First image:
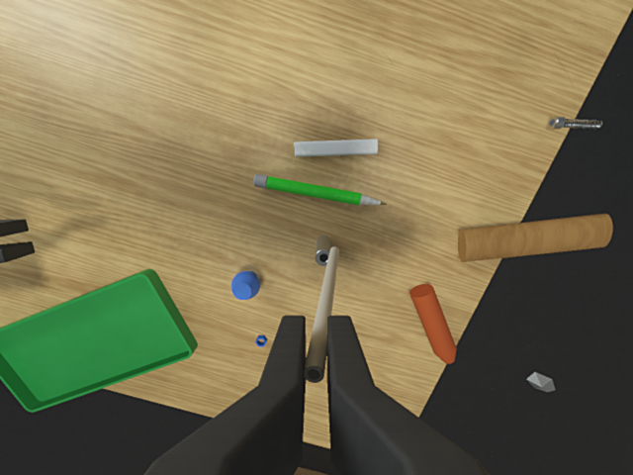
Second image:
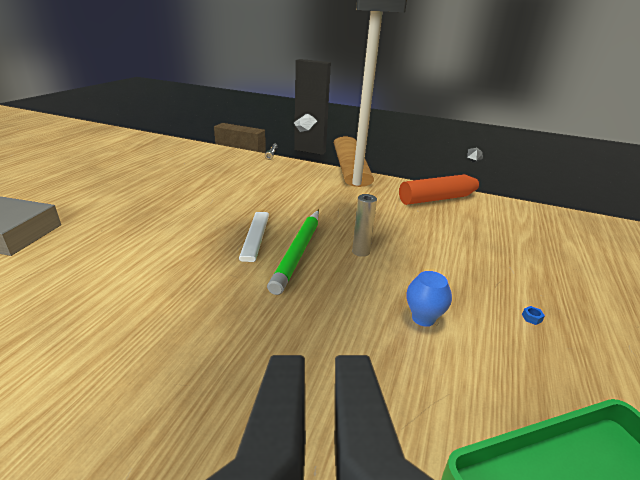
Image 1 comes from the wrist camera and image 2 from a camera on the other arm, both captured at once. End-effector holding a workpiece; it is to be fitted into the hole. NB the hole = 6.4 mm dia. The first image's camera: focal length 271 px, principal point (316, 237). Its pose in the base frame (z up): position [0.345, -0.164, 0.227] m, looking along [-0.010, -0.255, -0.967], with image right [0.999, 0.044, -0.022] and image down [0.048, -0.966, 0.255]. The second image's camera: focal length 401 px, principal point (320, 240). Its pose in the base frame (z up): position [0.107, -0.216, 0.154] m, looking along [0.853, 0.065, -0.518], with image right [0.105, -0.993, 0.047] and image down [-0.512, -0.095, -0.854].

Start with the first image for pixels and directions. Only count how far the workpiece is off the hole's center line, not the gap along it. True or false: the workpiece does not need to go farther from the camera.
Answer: False

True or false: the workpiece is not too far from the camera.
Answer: True

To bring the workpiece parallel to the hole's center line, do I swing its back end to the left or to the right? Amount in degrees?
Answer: Right, 5°
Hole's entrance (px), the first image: (323, 258)
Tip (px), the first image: (334, 251)
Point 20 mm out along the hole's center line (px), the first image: (324, 268)
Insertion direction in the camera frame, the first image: [0.02, -0.25, 0.97]
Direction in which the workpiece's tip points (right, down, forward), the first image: [0.12, -0.26, 0.96]
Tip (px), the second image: (356, 183)
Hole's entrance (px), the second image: (367, 197)
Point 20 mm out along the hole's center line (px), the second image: (370, 169)
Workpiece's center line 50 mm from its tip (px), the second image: (365, 108)
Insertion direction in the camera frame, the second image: [-0.05, 0.85, 0.52]
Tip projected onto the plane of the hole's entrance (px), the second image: (355, 192)
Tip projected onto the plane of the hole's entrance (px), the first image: (334, 248)

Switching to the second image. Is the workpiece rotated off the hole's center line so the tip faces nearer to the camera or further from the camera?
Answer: Further

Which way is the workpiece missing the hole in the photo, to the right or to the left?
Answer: It's missing it to the left.

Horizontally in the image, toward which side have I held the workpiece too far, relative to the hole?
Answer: The left.
